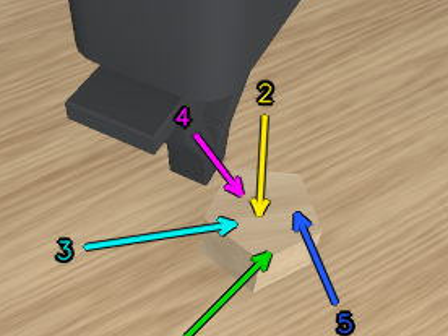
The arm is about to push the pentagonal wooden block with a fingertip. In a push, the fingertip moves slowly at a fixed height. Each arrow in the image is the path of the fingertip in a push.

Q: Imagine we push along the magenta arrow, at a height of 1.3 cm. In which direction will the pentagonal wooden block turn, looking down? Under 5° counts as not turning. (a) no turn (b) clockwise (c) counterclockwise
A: a
